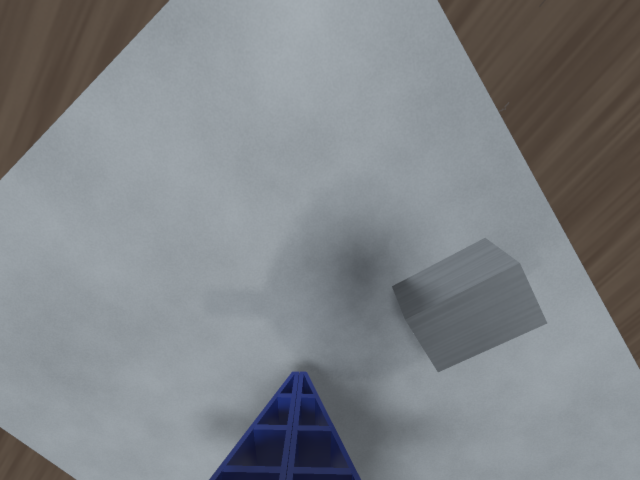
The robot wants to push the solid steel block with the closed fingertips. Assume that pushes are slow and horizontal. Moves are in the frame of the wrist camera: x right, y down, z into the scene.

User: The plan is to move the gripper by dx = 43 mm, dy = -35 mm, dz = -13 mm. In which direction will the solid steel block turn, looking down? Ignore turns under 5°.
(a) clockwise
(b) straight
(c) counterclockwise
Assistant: a
